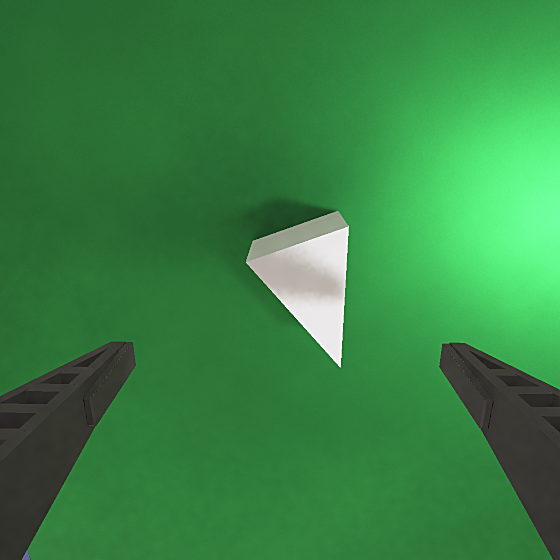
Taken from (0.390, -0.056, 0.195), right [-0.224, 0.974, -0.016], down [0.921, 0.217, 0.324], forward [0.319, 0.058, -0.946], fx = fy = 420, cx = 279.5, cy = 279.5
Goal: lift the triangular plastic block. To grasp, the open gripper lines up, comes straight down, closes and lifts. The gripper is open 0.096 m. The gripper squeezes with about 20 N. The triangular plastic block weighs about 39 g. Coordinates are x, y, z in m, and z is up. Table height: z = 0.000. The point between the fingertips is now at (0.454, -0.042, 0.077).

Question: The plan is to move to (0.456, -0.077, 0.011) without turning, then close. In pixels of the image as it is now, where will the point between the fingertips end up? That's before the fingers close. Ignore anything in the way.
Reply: (210, 271)

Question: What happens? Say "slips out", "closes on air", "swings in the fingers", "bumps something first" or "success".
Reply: bumps something first
